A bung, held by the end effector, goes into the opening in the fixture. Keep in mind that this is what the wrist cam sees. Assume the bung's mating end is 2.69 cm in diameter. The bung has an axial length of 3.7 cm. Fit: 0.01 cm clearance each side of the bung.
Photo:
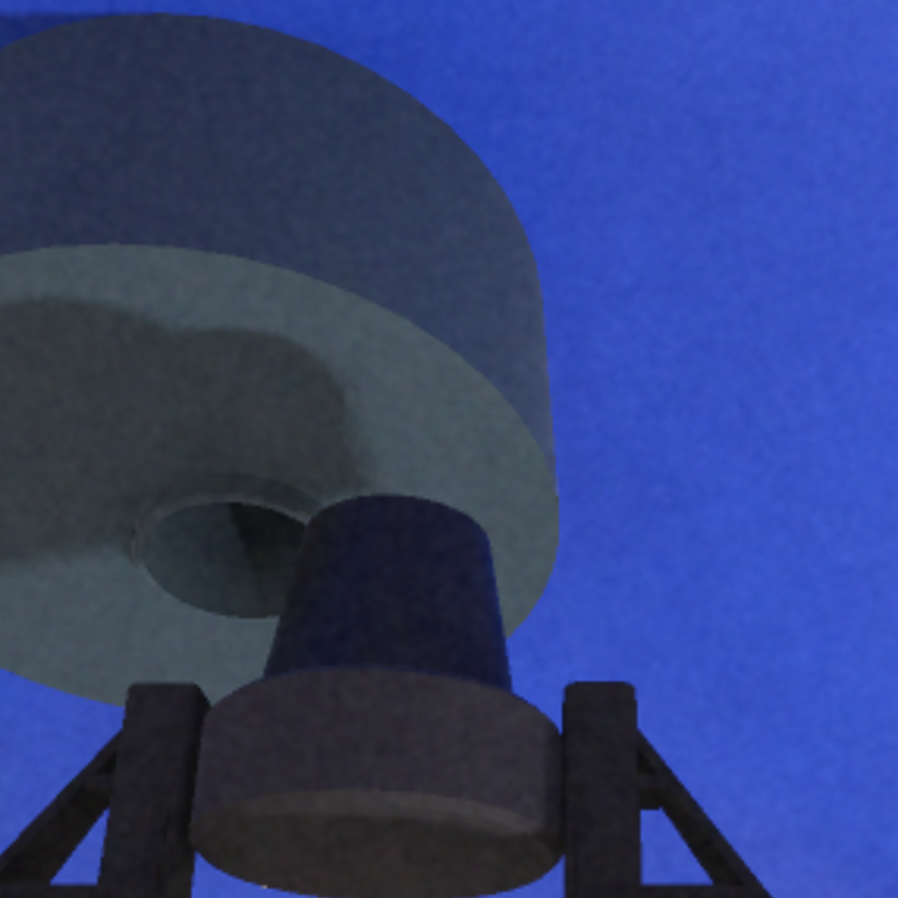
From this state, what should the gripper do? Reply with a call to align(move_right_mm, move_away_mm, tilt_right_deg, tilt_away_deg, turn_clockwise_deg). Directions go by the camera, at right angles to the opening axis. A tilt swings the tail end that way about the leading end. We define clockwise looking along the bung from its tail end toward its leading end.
align(-19.5, 33.7, 2, -8, 0)
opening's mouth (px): (240, 564)
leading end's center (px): (398, 546)
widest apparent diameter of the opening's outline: 194 px
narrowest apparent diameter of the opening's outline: 113 px
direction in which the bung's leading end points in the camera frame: [0.01, -0.91, 0.41]
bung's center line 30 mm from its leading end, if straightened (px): (394, 780)
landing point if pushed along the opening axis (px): (399, 411)
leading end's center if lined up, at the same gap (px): (228, 689)
